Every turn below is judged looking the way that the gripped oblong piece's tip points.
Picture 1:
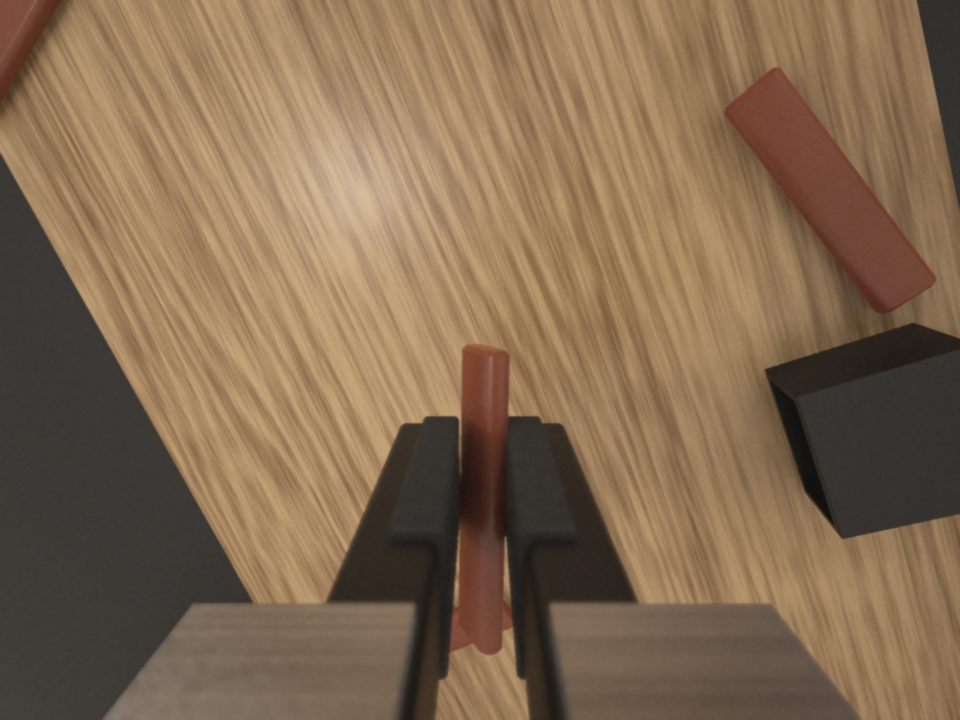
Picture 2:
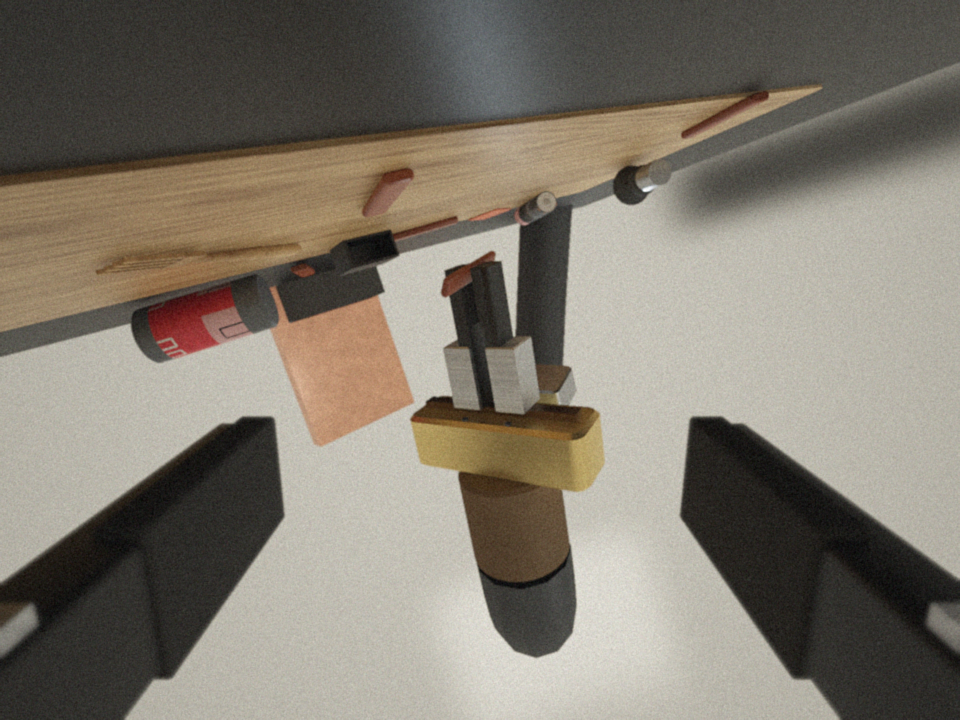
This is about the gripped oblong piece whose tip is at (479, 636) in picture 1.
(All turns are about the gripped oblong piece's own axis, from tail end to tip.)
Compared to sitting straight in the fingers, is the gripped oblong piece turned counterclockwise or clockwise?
counterclockwise
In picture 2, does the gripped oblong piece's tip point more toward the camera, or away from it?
toward
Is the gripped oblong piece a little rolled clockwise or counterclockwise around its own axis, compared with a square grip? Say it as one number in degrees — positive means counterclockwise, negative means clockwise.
29
